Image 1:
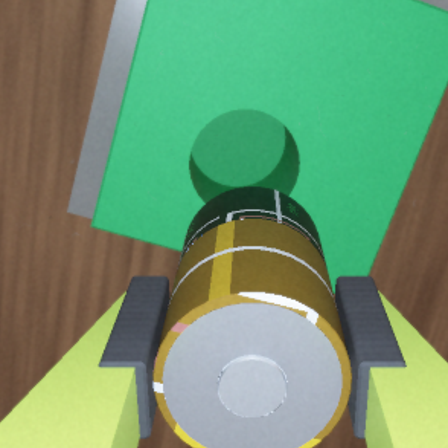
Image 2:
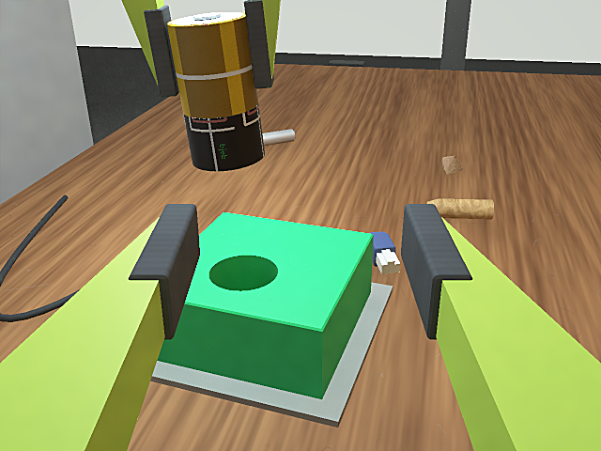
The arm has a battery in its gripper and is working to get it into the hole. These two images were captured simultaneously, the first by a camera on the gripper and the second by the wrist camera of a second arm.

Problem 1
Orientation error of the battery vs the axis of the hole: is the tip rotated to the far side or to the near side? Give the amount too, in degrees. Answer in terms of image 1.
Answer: far side, 1.2°

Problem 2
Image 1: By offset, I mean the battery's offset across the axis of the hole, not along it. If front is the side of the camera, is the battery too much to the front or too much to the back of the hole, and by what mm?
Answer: Too much to the back, 4.3 mm.

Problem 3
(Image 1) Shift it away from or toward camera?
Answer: Toward

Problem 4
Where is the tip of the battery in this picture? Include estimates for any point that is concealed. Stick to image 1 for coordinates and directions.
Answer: x=252, y=252

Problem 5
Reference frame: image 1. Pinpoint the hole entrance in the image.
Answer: x=244, y=165

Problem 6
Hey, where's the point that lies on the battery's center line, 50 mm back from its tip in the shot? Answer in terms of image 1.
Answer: x=252, y=352

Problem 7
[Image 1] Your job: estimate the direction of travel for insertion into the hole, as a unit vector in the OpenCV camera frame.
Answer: [-0.08, -0.42, 0.90]

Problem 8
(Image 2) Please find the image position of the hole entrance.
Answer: x=243, y=272

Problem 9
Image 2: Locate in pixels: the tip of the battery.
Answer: x=228, y=158

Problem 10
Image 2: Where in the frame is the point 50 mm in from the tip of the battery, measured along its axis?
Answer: x=211, y=45

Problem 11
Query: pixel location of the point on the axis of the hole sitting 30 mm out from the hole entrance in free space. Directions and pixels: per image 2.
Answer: x=240, y=219

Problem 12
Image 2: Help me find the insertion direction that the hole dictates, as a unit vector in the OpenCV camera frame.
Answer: [0.01, 0.89, 0.45]

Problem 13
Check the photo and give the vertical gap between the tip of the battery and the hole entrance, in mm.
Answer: 63.2 mm

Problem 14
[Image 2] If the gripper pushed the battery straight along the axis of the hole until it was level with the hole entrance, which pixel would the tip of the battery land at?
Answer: x=237, y=277

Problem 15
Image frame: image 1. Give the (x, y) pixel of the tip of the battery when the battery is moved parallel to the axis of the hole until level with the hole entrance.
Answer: x=236, y=181

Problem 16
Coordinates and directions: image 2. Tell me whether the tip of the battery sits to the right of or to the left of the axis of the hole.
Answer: left

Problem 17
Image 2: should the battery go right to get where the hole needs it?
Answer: yes
